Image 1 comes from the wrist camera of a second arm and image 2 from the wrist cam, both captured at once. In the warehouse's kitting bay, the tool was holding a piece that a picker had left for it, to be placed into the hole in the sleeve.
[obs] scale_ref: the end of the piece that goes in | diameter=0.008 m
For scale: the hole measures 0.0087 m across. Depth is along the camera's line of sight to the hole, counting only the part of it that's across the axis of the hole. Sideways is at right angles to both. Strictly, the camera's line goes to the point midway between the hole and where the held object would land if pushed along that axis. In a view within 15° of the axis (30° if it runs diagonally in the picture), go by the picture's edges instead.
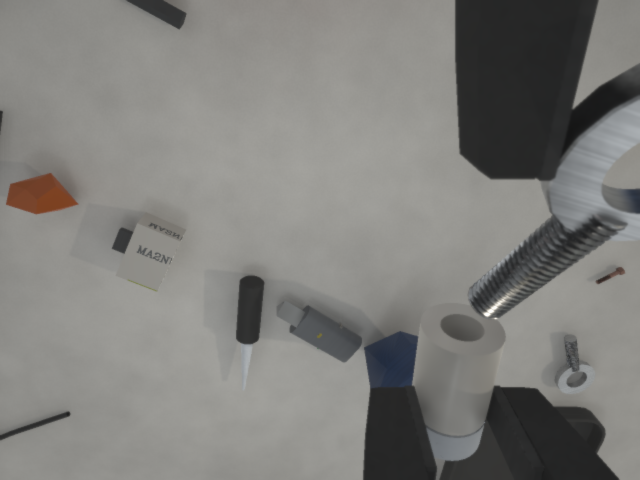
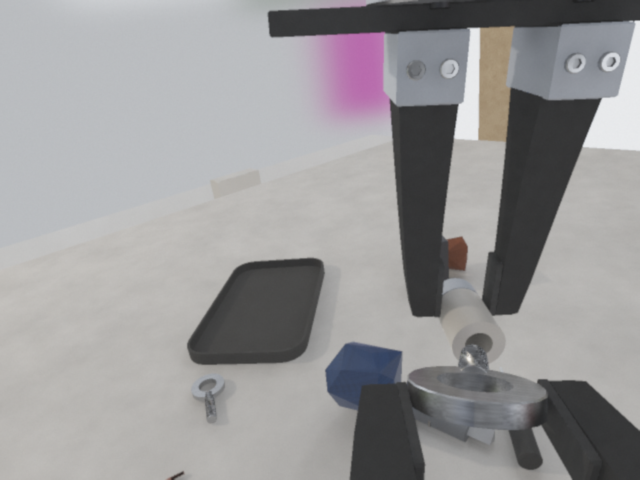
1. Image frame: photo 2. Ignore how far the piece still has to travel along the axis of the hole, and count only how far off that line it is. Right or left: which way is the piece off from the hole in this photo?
It's off to the left.

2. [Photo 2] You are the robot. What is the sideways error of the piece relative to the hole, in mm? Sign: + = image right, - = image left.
-3.2 mm

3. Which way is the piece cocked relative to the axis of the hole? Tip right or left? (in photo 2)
Right

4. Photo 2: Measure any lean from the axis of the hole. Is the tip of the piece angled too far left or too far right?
Too far right

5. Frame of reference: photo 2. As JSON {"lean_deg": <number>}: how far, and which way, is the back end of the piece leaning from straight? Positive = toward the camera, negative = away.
{"lean_deg": 30}

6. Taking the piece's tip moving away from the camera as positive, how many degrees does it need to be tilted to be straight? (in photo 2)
-30°
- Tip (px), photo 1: (484, 302)
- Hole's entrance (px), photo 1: (462, 327)
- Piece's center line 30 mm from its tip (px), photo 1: (606, 205)
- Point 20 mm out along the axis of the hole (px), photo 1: (478, 240)
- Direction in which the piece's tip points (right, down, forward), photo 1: [-0.29, 0.57, 0.76]
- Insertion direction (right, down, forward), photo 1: [0.00, 0.89, 0.46]
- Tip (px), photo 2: (473, 357)
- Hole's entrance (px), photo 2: (478, 344)
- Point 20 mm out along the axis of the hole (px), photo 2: (502, 388)
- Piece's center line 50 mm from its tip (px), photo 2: (473, 408)
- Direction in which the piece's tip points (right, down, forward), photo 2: [0.33, 0.07, 0.94]
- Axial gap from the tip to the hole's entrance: 6.1 mm
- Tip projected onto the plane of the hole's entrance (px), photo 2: (467, 345)
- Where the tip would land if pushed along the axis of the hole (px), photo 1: (479, 326)

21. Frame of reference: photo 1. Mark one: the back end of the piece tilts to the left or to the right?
right

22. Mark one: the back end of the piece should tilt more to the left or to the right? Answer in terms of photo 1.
left
